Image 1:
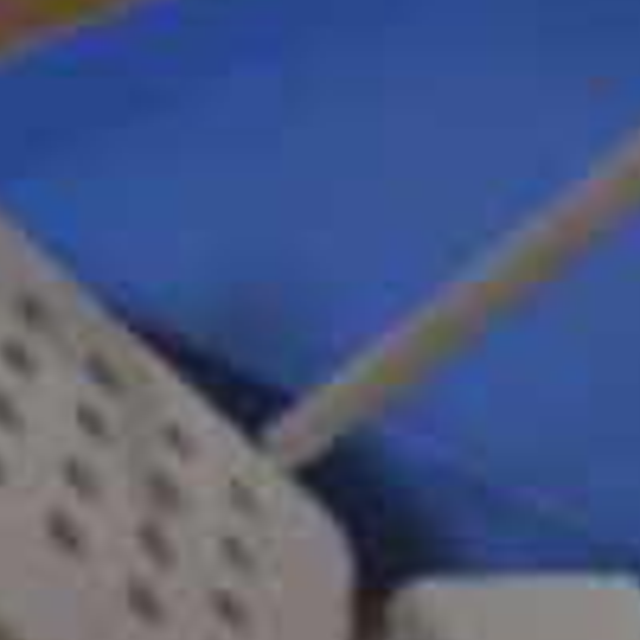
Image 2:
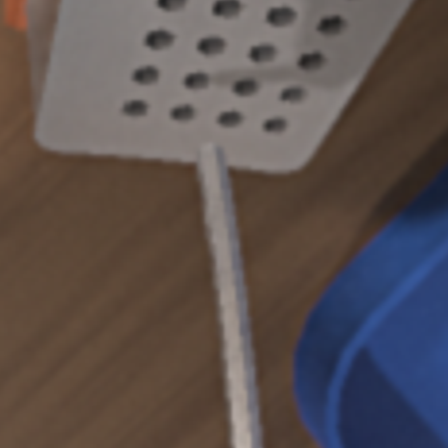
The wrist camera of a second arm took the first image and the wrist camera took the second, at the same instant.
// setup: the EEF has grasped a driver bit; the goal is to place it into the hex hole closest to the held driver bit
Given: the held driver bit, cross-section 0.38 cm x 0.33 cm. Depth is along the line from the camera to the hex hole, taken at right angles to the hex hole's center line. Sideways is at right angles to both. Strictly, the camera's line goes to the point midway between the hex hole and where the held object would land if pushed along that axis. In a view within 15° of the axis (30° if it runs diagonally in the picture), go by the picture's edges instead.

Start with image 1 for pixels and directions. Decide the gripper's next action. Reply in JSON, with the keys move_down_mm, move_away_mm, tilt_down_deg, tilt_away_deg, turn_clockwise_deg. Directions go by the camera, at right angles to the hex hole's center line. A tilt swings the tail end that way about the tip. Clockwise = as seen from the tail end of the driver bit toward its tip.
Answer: {"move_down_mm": 0.0, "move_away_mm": 0.0, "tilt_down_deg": 0, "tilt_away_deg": 0, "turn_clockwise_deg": 0}

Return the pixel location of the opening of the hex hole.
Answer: (157, 544)

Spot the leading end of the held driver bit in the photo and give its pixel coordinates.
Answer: (278, 452)

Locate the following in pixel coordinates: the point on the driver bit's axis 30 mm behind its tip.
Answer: (611, 189)

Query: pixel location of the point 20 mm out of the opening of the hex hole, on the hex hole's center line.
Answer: (364, 384)

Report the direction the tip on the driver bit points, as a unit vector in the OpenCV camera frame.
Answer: [-0.64, 0.59, 0.49]

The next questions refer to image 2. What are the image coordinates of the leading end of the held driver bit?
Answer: (209, 150)

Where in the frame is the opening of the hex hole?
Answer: (197, 81)

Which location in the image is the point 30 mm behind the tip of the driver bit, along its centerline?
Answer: (237, 358)

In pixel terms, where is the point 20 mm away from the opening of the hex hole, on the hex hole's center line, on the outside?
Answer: (217, 201)

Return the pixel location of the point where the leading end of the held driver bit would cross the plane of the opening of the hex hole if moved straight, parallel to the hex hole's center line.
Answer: (197, 81)

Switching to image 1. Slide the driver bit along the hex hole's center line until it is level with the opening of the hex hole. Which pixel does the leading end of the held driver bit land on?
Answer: (158, 545)
